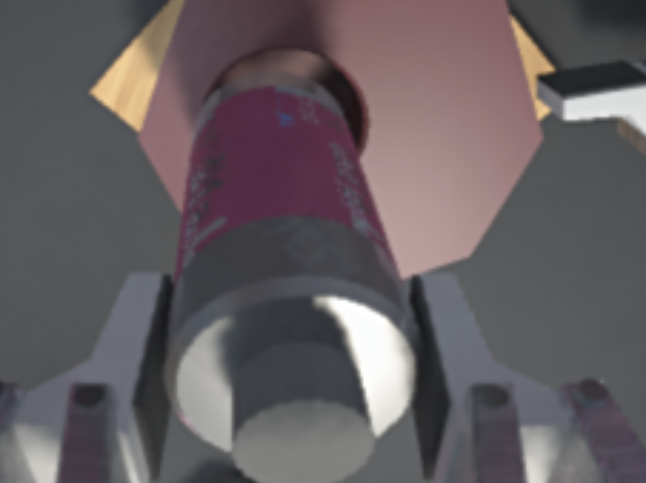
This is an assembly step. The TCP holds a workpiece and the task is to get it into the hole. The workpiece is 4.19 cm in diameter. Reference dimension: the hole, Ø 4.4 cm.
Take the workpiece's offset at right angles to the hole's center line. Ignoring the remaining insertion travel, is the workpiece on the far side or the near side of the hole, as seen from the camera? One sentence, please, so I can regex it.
It is on the far side.
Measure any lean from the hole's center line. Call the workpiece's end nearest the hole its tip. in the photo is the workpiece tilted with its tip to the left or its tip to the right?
left
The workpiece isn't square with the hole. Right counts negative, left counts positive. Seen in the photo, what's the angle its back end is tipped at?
-4°
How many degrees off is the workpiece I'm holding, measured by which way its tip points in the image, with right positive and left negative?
-4°
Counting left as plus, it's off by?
3.9 mm
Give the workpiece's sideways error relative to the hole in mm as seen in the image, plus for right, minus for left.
-3.9 mm
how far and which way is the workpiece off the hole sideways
3.9 mm left
